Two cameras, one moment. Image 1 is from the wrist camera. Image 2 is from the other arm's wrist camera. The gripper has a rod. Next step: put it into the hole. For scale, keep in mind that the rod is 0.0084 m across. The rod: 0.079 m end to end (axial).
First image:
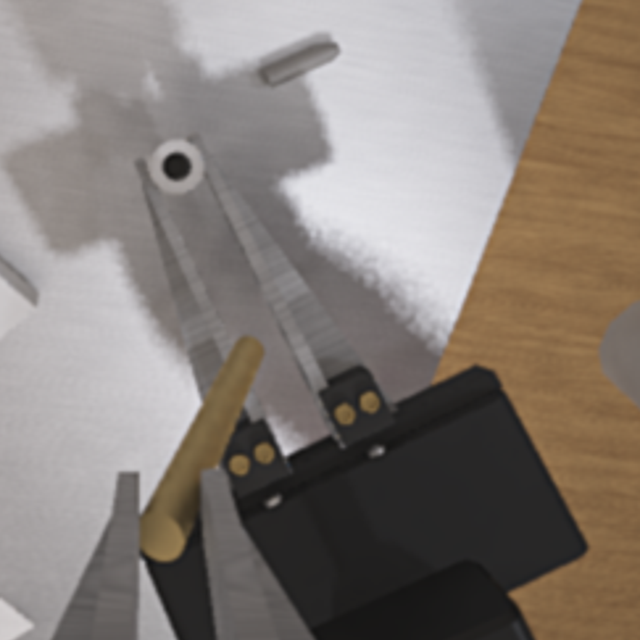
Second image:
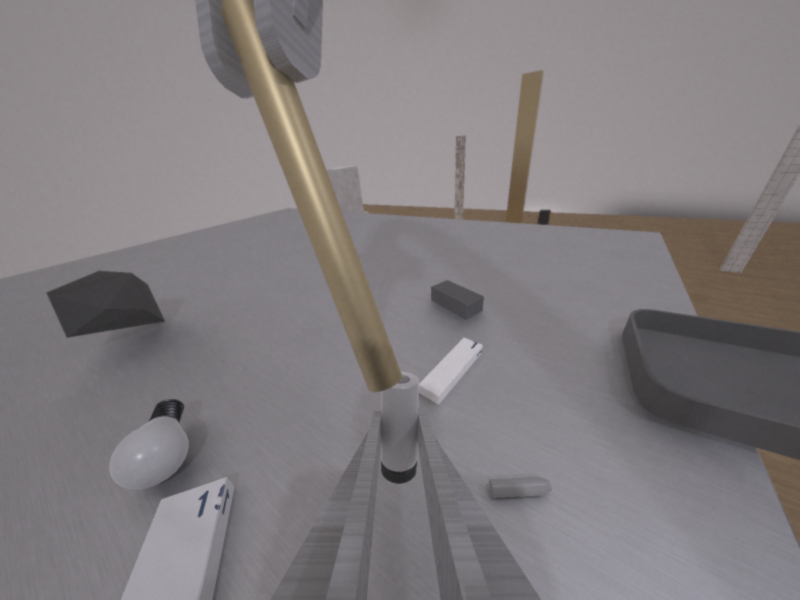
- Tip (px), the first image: (248, 350)
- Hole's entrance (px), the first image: (176, 166)
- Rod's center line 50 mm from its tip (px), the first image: (202, 446)
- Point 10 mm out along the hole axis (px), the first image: (178, 166)
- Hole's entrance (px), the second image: (400, 379)
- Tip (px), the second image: (385, 381)
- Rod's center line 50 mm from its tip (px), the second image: (302, 164)
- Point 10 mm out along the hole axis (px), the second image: (400, 357)
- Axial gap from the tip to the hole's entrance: 23.9 mm
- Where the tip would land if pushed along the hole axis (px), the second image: (384, 474)
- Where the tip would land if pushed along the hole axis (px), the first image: (237, 329)
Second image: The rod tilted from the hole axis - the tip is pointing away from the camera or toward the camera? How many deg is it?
Toward, 1°
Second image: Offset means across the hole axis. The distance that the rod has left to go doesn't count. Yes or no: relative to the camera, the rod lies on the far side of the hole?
No
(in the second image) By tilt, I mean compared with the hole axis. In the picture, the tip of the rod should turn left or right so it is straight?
left
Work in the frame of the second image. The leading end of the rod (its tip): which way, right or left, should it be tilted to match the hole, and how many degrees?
Left, 20°
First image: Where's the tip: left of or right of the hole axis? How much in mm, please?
Right, 18.3 mm
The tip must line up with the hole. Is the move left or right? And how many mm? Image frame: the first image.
Left, 18.3 mm
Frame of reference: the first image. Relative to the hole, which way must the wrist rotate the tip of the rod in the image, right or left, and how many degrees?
Left, 18 degrees
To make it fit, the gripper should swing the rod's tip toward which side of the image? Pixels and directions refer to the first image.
Left
